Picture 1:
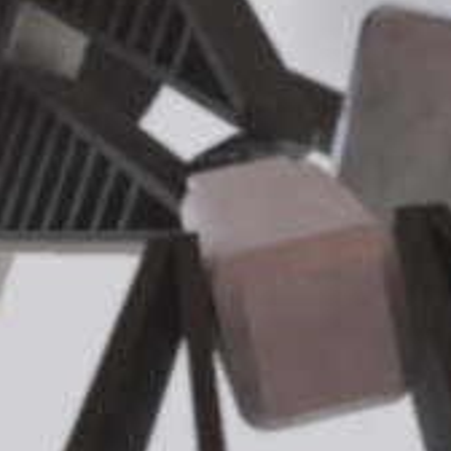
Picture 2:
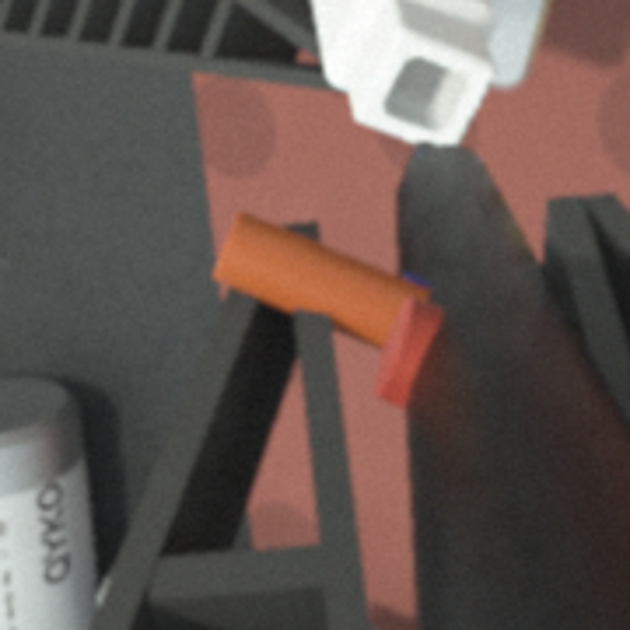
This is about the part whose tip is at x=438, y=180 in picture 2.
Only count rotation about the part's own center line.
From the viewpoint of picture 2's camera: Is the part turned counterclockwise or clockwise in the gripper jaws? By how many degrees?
28 deg clockwise

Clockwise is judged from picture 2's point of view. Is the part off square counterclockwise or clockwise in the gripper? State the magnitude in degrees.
28 deg clockwise

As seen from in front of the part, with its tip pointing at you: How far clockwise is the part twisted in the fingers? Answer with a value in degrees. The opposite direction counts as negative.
-28
